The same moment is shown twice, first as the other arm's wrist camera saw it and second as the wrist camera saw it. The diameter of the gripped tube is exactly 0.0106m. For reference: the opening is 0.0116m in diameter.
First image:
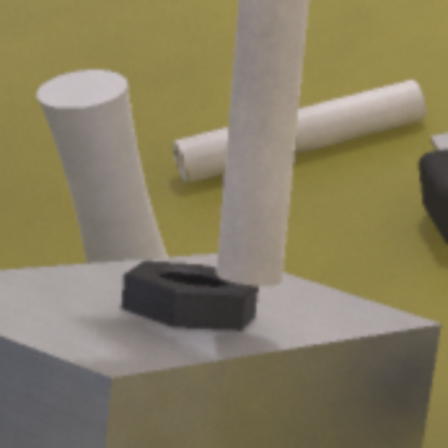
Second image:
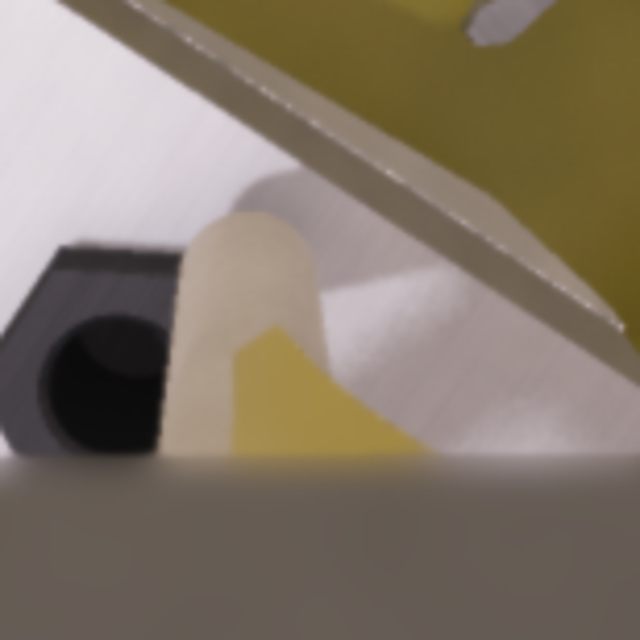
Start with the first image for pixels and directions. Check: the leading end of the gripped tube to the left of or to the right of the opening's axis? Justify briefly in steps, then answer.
Tip at (249, 277), opening at (193, 276)
Gap along the axis ≈ 3.8 mm
Pushed straight in, it lands at (246, 300)
Its miss has a component of 55.6 px to the right
Scale that way ≈ 6.11 px/mm
Offset = 55.6 / 6.11 = 9.1 mm
Final answer: right
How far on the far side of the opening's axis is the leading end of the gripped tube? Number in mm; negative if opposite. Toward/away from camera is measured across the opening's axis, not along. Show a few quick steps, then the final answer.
The first image: tip at (249, 277), opening at (193, 276)
The second image: tip at (248, 277), opening at (118, 392)
Let g be the gap along the axis, d the offset away from the first image's camera, and s the offset to the right in the first image
s ≈ 9.1 mm
In the first image it looks 1.1 mm out along the axis: 0.98 g + 0.22 d = 1.1
In the second image it looks 7.6 mm across the axis (right is positive): -0.93 d - 0.37 s = 7.6
Solving: g = 3.8 mm, d = -11.8 mm
Final answer: -11.8
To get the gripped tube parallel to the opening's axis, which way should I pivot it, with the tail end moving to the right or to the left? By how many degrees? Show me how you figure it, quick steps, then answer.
Tip at (249, 277)
30 mm back along its center line: (265, 94)
If it were straight, that would be at (270, 94)
The difference has a component of 4.5 px to the left
At about 6.47 px/mm, that's 4.5 / 6.47 = 0.7 mm
Its tail end leans asin(0.7 / 30) = 1° that way, so its tip points to the right
Final answer: 1 deg right
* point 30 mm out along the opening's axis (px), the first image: (211, 100)
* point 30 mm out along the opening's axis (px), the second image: (83, 528)
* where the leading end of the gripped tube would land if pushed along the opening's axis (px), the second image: (249, 266)
